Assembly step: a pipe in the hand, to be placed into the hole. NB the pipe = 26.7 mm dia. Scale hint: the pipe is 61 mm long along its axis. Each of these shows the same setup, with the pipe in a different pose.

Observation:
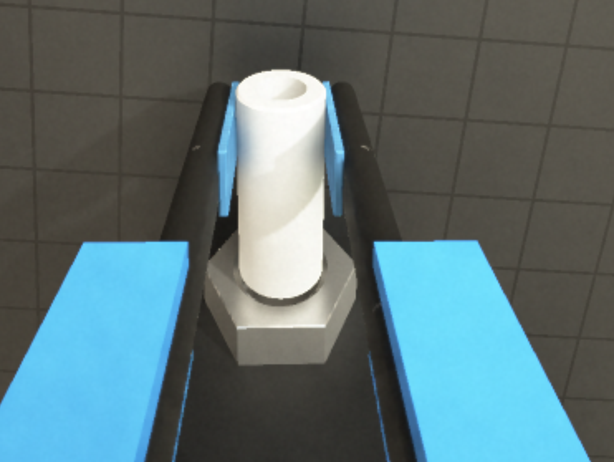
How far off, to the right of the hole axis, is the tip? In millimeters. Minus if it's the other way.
0.1
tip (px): (280, 262)
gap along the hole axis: 2.8 mm

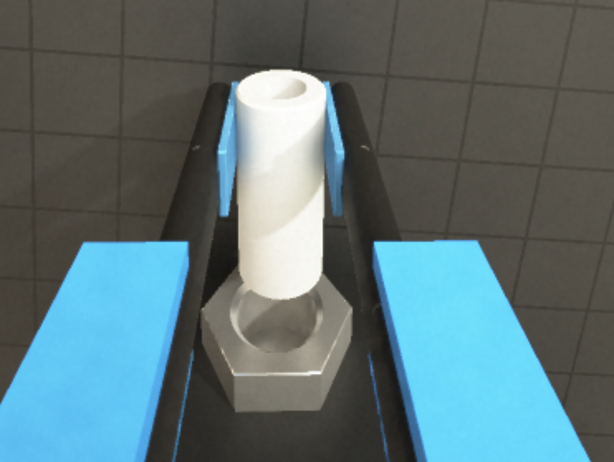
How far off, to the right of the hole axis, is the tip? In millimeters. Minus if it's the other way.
1.2
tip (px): (280, 263)
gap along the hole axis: 18.7 mm

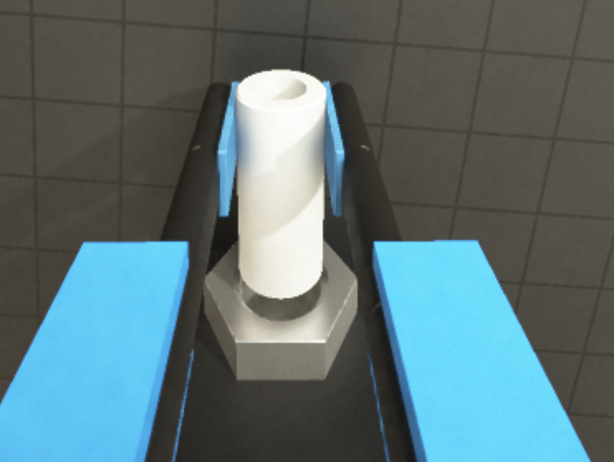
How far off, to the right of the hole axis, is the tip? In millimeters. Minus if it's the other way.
0.0
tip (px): (280, 262)
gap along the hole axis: 5.8 mm

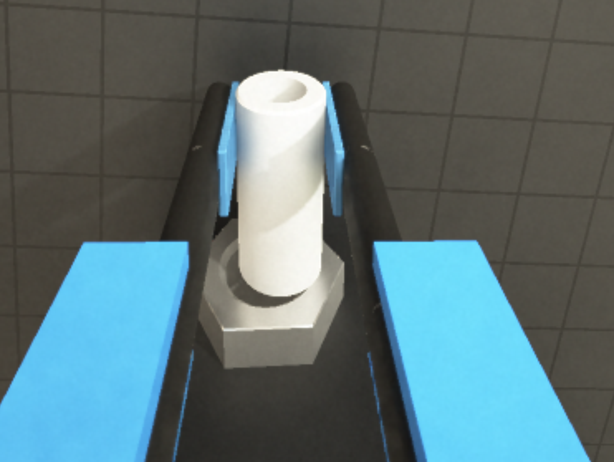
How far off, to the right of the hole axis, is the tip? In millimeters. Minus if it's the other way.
4.2
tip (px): (280, 260)
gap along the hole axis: 0.4 mm

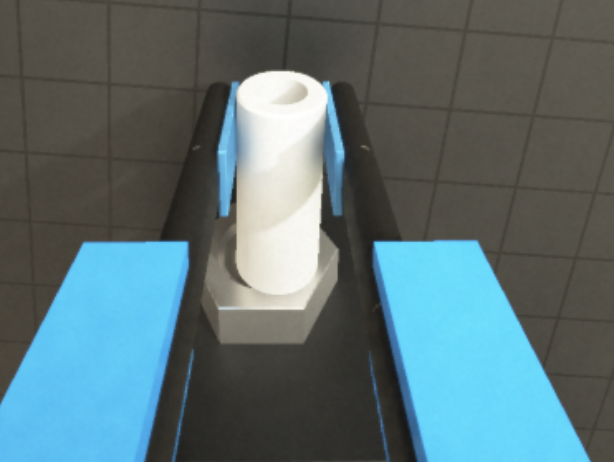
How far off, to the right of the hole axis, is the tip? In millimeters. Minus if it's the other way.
4.4
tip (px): (276, 258)
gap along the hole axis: 0.5 mm

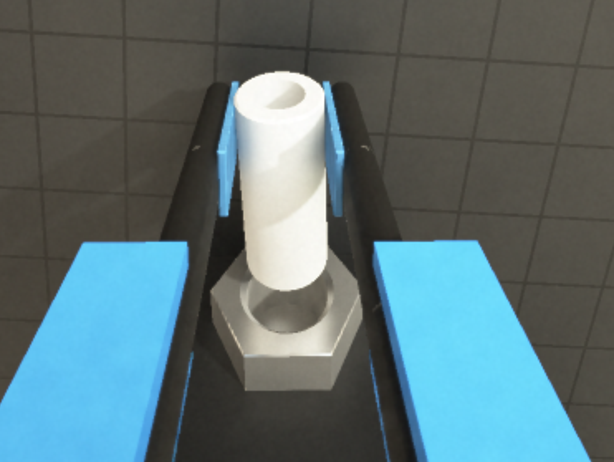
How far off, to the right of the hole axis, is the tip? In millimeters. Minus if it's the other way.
0.2
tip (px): (286, 253)
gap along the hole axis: 9.7 mm

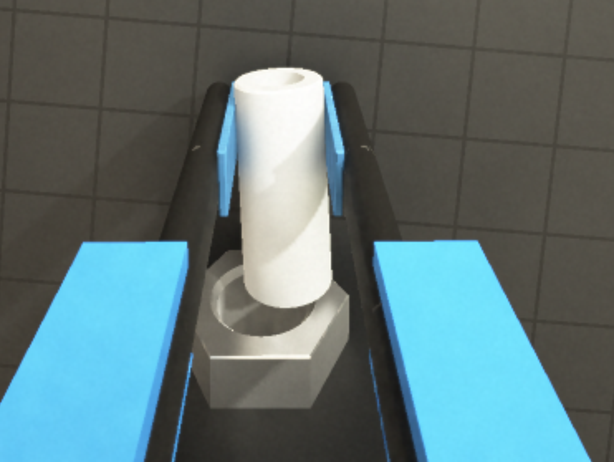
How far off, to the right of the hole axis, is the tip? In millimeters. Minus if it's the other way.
7.4
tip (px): (287, 275)
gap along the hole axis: 1.7 mm

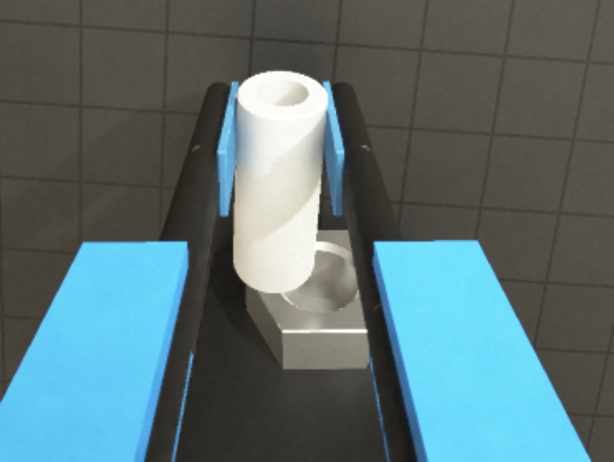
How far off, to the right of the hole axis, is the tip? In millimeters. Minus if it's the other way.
-15.1
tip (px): (273, 256)
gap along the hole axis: 10.7 mm
